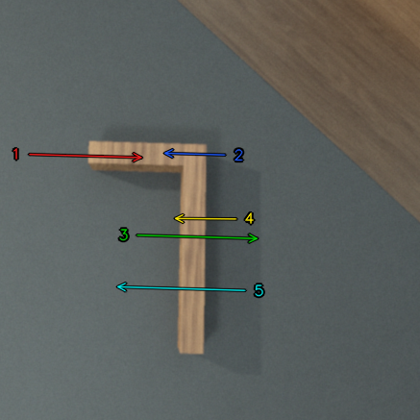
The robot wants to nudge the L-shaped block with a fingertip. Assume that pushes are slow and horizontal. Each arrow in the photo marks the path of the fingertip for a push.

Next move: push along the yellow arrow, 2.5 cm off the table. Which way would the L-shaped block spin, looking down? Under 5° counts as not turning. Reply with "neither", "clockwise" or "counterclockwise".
neither
